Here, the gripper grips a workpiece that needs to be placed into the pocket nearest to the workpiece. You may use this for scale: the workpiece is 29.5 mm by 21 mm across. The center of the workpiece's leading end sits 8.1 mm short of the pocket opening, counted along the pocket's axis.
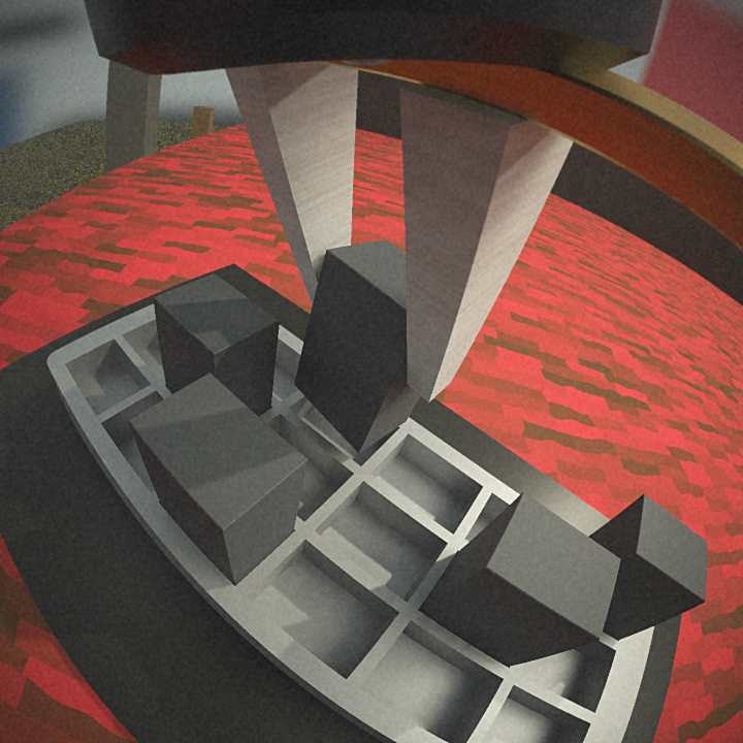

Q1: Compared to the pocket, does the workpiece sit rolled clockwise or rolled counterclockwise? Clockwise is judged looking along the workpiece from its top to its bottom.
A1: Clockwise
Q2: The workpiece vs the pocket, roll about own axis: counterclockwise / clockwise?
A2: Clockwise
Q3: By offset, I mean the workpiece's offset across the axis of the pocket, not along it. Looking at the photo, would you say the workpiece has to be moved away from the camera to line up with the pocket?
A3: Yes
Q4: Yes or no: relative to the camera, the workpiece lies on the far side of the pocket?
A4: No
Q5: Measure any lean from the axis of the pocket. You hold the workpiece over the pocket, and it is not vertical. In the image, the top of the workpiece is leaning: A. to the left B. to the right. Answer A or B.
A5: B
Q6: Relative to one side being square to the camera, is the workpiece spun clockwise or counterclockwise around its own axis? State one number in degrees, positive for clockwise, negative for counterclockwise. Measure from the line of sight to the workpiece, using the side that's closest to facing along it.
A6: 31.5
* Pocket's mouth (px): (344, 418)
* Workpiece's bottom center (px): (350, 403)
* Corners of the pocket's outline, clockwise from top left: (287, 408), (331, 377), (400, 427), (361, 466)
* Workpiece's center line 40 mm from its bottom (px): (391, 296)
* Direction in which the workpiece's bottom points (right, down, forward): [-0.28, 0.70, 0.66]
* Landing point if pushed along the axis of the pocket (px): (345, 420)
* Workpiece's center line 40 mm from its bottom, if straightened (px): (384, 293)
